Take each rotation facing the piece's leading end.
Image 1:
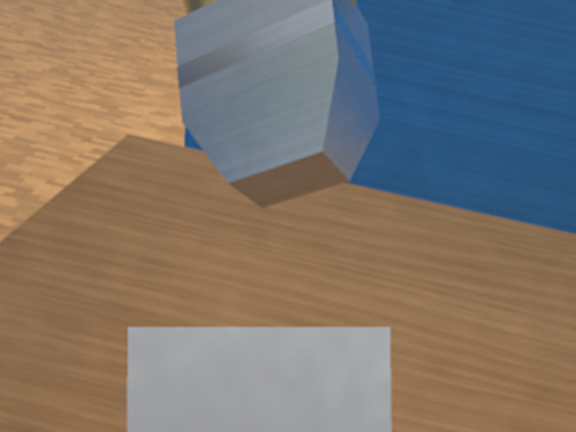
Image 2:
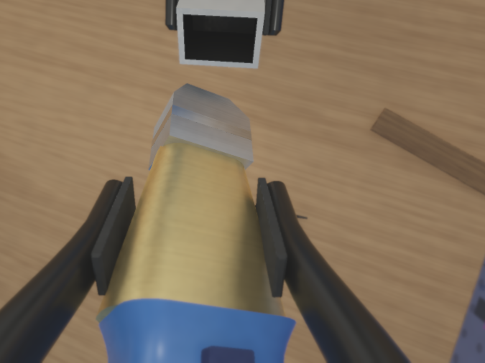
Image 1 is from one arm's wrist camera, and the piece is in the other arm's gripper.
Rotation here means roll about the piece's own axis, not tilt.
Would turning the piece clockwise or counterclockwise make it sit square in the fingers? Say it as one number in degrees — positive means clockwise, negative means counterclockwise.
26

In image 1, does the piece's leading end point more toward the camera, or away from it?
toward

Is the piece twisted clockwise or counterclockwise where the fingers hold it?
counterclockwise
